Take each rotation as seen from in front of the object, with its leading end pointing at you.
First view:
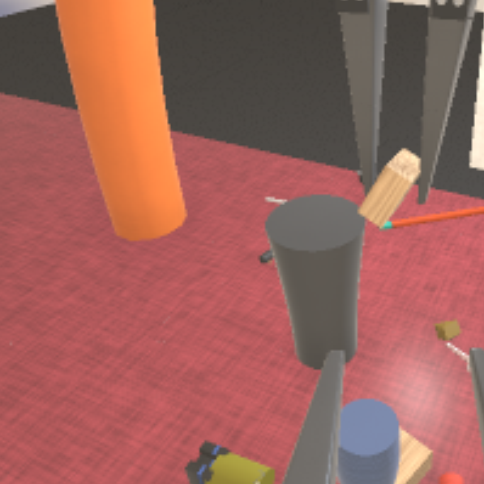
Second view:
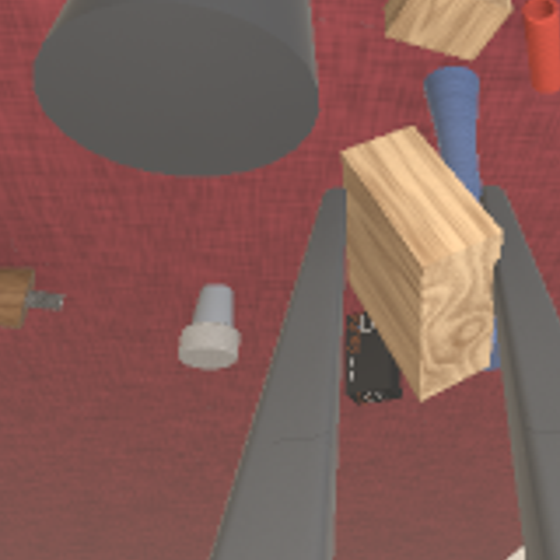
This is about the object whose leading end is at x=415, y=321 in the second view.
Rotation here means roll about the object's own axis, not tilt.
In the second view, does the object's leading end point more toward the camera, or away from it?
away
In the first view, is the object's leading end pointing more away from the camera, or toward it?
toward
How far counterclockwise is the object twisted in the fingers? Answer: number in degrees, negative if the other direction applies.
-27
